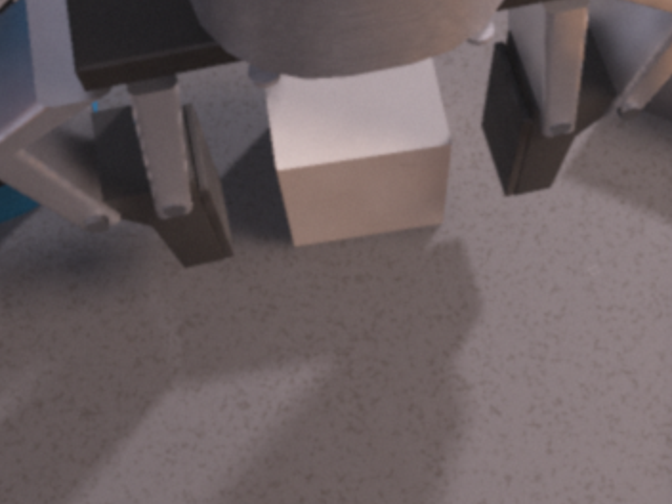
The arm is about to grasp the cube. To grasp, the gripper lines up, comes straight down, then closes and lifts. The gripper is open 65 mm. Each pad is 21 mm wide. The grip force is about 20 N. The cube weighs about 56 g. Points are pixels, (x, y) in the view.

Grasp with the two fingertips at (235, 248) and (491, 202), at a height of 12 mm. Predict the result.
It's held firmly, and lifts cleanly.
